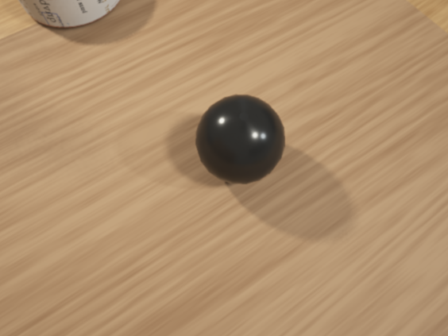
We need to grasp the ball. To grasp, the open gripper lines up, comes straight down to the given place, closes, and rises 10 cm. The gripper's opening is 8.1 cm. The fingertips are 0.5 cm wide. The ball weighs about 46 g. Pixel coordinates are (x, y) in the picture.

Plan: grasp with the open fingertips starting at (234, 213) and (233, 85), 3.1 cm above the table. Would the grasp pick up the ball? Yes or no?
Yes
